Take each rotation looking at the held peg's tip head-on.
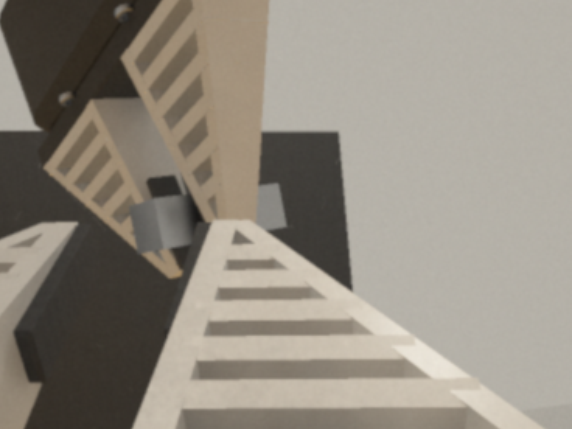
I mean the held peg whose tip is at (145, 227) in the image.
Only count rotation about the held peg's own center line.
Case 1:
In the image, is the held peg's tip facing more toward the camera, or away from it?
Toward

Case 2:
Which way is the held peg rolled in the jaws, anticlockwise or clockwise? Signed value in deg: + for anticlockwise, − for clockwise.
-16.8
